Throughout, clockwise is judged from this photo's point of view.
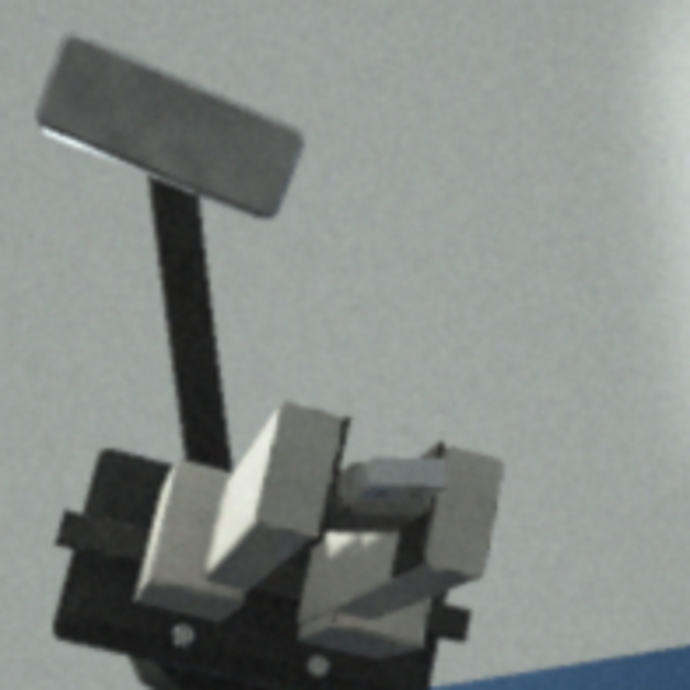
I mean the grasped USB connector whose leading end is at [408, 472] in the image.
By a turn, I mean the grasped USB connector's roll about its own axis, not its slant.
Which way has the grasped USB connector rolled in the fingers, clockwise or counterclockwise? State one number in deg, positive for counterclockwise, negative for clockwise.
13
